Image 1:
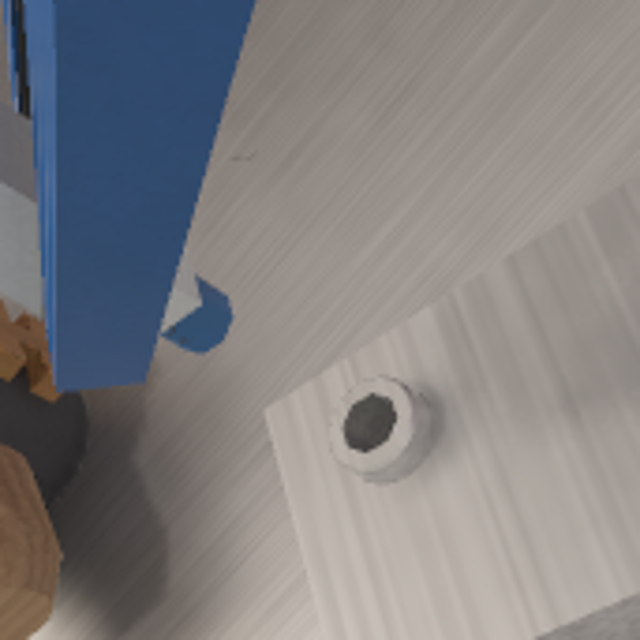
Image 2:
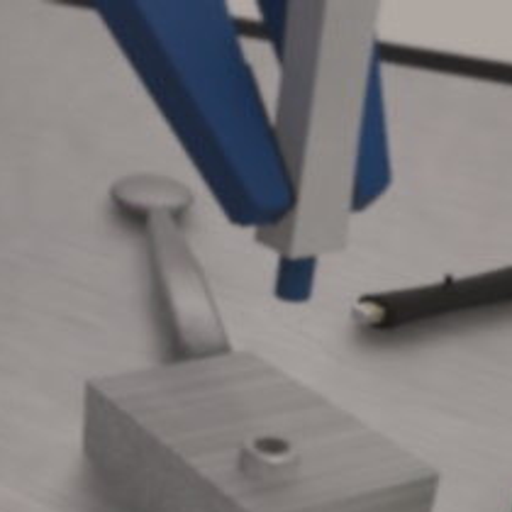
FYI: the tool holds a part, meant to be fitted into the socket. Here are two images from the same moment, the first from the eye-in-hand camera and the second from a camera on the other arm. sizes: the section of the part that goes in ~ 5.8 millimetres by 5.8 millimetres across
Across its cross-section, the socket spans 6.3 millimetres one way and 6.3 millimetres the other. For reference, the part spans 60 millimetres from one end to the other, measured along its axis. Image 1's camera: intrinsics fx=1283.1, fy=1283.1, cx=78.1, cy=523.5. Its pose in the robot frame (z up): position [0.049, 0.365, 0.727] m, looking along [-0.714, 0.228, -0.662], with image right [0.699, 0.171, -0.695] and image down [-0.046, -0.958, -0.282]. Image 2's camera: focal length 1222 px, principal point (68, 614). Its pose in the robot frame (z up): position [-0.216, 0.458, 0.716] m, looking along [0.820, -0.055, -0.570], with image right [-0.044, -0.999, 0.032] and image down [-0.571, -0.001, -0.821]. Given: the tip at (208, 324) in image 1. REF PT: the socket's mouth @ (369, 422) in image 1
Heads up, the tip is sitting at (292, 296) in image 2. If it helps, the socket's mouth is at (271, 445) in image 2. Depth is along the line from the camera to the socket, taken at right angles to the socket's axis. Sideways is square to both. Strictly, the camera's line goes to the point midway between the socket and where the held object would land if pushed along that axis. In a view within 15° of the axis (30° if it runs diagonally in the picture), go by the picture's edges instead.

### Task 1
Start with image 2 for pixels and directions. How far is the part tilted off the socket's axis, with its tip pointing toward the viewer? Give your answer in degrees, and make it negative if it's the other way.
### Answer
0.0
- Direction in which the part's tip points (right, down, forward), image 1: [0.69, 0.28, 0.66]
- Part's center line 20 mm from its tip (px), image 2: (310, 169)
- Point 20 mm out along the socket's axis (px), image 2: (286, 336)
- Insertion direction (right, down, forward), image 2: [-0.03, 0.82, 0.57]
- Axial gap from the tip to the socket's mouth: 26.9 mm
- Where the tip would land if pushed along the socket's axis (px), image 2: (271, 445)
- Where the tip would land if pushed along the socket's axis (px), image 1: (369, 422)
